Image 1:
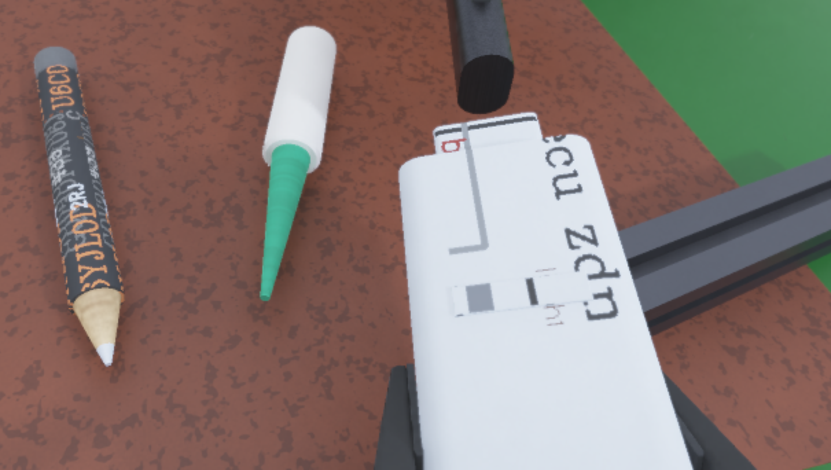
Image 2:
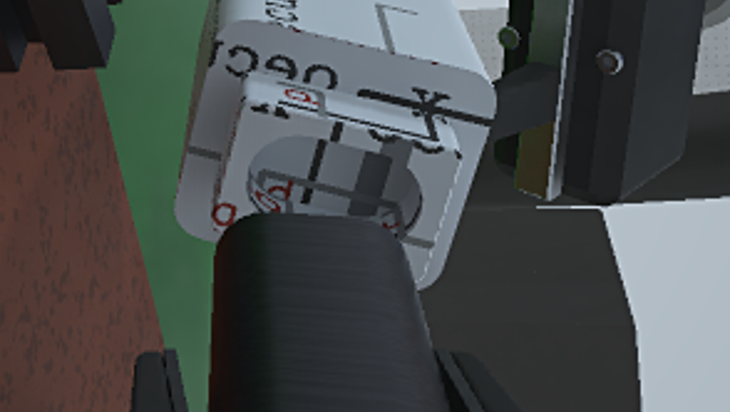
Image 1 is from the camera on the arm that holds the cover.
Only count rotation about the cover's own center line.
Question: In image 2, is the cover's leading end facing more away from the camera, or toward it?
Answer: toward

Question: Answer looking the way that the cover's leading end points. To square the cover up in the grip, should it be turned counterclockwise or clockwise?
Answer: clockwise
